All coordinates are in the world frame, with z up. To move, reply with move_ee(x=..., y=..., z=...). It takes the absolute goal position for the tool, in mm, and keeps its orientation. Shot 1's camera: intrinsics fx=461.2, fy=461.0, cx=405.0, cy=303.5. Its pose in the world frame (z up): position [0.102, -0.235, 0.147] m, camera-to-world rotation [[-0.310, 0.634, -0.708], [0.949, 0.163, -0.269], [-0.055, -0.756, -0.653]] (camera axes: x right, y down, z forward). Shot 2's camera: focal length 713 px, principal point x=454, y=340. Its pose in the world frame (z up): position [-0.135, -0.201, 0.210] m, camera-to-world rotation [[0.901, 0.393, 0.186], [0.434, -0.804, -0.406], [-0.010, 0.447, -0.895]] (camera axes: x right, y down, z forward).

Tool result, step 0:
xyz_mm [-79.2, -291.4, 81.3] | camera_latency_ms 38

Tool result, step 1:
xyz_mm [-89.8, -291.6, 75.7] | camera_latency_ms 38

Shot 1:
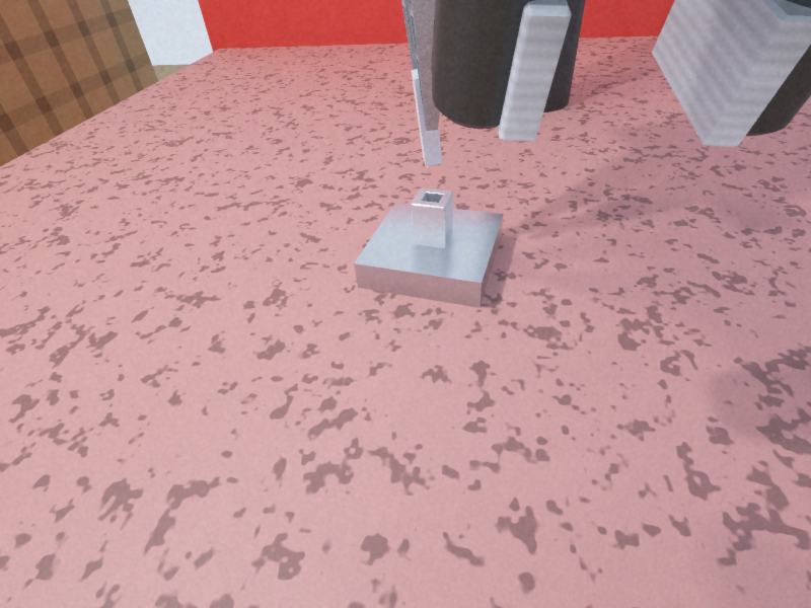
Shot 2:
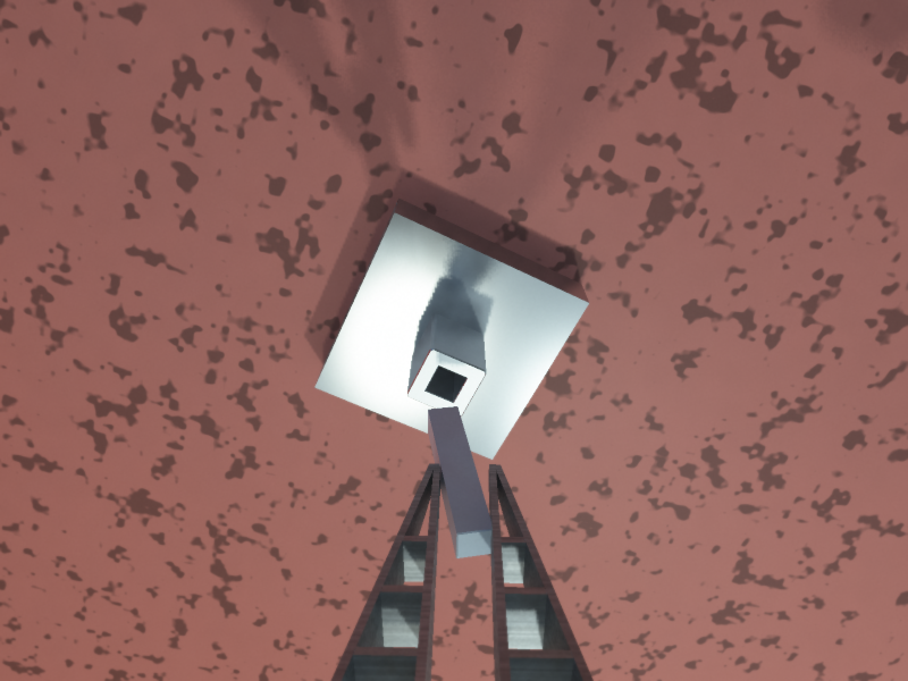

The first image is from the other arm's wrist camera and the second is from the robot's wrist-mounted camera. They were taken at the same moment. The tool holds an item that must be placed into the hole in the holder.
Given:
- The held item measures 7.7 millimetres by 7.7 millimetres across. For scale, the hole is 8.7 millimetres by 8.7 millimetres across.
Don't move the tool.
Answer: move_ee(x=-89.8, y=-291.6, z=75.7)

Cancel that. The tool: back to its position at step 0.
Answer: move_ee(x=-79.2, y=-291.4, z=81.3)

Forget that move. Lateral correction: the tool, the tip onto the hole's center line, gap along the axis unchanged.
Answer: move_ee(x=-89.1, y=-291.9, z=75.7)
